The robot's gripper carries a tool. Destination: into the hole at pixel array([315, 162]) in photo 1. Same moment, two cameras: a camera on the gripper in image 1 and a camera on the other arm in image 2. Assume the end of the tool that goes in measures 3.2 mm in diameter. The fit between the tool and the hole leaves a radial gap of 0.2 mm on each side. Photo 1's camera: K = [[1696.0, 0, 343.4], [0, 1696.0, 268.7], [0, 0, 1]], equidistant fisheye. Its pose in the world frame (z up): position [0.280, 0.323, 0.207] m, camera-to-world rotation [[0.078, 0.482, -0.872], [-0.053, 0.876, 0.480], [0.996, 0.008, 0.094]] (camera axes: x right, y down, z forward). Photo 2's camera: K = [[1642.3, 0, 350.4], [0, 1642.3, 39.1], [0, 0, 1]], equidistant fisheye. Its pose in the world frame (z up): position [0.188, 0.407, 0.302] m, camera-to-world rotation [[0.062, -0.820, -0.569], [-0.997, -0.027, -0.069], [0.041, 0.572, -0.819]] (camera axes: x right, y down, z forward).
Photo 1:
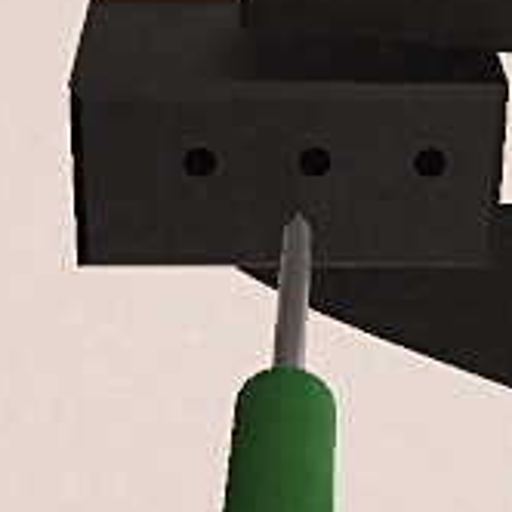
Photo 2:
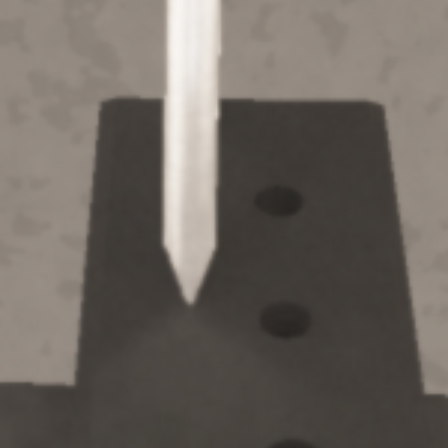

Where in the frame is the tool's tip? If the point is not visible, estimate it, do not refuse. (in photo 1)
[299, 215]

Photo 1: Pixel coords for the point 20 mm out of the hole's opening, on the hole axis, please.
[322, 247]

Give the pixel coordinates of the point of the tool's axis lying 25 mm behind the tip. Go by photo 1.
[291, 327]

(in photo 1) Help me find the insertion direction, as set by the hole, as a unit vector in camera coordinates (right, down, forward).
[-0.05, -0.48, 0.87]

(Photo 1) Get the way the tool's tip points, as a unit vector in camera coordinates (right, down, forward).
[0.01, -0.48, 0.88]

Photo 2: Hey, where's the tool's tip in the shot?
[190, 300]

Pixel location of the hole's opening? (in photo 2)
[285, 319]

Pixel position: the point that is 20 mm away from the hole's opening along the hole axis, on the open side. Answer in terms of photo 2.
[297, 77]

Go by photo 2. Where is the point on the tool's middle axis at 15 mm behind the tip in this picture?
[191, 116]

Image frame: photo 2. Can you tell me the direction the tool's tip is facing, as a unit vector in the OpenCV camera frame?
[-0.06, 0.87, 0.50]

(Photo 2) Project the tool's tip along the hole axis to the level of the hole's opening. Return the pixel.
[190, 302]

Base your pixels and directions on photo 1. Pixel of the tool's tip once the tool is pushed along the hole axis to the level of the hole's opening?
[299, 214]

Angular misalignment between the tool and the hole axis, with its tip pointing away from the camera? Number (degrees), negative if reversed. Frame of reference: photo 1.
1

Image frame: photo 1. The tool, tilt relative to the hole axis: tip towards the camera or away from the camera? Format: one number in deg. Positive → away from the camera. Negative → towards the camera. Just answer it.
1

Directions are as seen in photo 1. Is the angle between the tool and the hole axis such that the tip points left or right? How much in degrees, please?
3° right

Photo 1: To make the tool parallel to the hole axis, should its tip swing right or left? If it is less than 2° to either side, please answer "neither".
Left

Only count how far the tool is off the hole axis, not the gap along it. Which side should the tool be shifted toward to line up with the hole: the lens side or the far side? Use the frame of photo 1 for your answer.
the lens side

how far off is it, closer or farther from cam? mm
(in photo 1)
farther, 6.3 mm

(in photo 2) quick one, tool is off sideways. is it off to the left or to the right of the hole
to the left

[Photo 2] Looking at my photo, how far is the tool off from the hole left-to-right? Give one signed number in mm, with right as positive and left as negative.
-6.5 mm
